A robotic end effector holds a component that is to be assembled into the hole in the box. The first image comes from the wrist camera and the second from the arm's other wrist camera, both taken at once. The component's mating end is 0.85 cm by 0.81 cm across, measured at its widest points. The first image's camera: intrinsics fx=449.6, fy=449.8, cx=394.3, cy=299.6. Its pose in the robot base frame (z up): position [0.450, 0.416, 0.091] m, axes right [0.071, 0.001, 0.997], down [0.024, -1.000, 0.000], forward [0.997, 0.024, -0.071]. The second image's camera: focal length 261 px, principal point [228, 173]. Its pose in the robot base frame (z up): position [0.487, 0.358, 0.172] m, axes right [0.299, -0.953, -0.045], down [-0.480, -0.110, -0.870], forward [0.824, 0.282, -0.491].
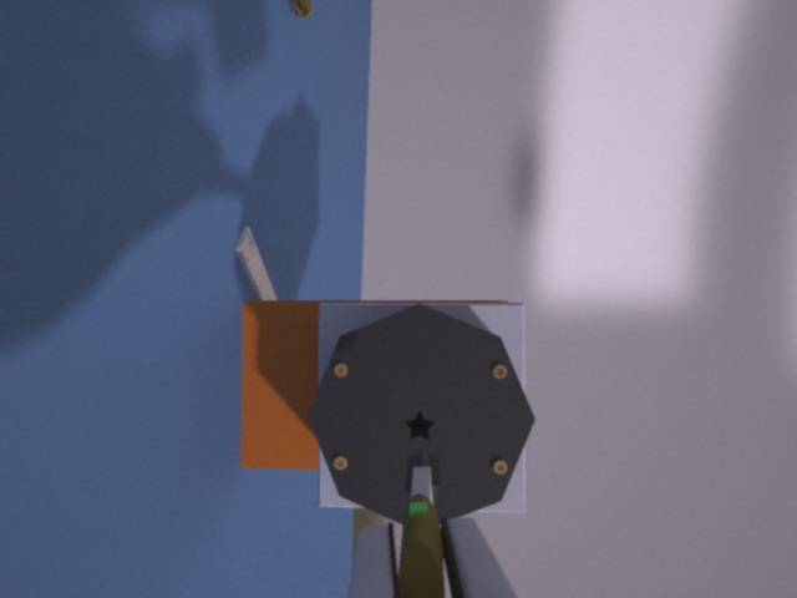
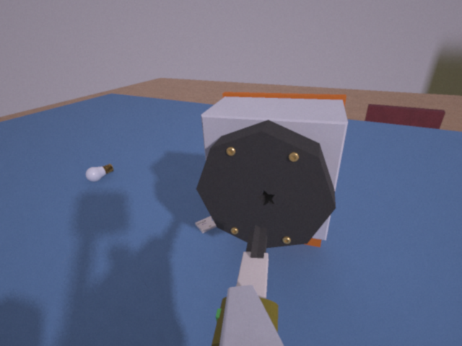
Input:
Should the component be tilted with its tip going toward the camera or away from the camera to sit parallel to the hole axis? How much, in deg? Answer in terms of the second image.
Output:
toward, 1 deg
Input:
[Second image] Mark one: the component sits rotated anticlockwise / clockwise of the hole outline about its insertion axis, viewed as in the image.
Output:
anticlockwise
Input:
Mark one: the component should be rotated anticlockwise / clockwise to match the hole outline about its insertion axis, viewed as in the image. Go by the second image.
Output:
clockwise
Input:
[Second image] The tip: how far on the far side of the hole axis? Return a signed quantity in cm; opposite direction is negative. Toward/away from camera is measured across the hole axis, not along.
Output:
-0.2
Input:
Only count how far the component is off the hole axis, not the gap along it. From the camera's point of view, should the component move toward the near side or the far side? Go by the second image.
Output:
Toward the far side.
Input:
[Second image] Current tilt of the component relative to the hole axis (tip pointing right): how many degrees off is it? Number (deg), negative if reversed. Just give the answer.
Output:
-6
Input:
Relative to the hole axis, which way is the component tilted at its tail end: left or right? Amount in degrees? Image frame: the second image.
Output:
right, 6 deg
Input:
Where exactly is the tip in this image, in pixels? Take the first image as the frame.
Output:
[423, 460]
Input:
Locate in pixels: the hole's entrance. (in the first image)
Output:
[419, 426]
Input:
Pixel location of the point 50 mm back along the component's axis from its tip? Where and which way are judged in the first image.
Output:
[421, 594]
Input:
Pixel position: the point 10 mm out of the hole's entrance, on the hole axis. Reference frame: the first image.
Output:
[419, 435]
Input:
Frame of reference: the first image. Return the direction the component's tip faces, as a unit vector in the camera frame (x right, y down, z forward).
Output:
[0.07, -0.09, 0.99]
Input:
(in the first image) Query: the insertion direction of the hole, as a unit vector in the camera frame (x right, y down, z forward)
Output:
[0.07, 0.02, 1.00]
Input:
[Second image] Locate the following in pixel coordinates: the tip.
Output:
[259, 231]
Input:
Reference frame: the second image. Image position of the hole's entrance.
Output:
[266, 198]
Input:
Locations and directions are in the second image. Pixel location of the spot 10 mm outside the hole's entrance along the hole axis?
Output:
[263, 209]
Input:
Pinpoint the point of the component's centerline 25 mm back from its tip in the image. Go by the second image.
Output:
[252, 277]
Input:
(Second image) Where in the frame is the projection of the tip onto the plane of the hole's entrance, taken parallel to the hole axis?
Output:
[269, 196]
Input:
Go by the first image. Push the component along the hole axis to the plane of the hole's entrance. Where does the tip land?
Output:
[424, 432]
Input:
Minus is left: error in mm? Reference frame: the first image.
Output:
2 mm
